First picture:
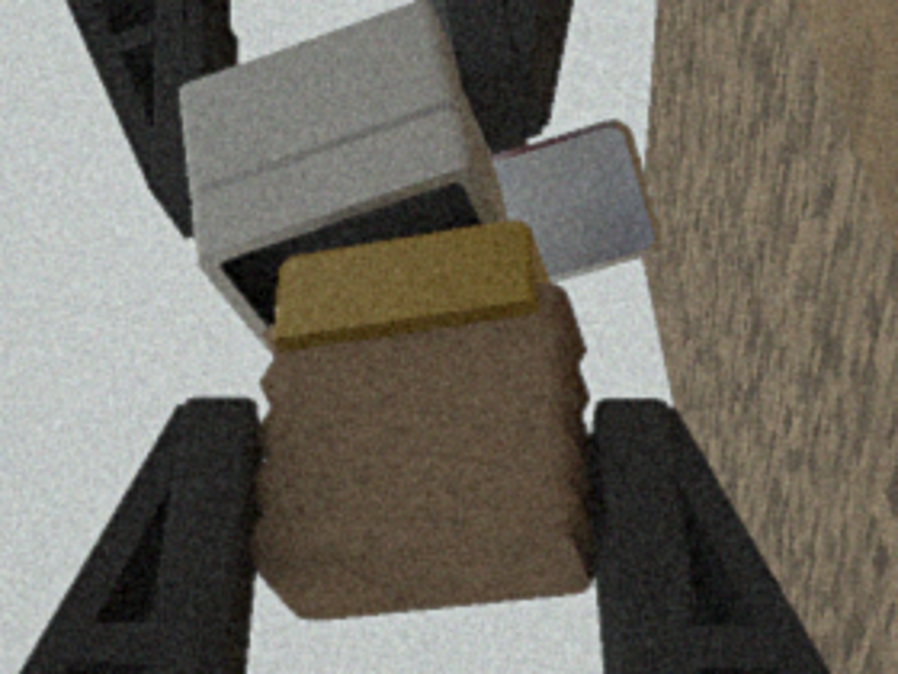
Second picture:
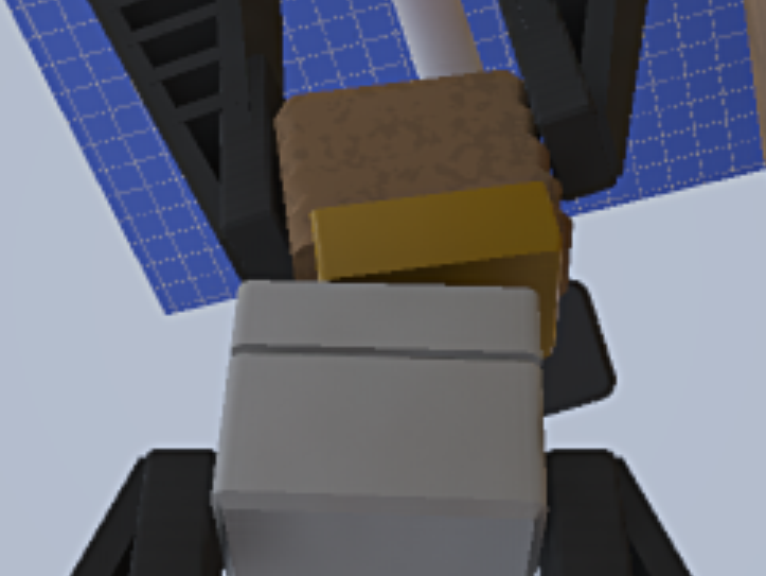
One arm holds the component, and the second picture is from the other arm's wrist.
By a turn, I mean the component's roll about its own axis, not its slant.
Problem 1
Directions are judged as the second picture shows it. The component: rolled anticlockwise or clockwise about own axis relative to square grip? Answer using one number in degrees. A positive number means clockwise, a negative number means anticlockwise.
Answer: 16
